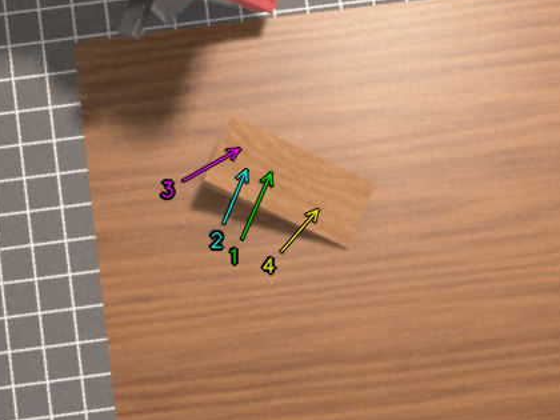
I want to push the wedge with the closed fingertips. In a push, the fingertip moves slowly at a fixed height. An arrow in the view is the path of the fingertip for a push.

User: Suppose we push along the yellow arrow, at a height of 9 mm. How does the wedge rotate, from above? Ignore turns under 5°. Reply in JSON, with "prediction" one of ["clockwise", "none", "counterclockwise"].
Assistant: {"prediction": "counterclockwise"}
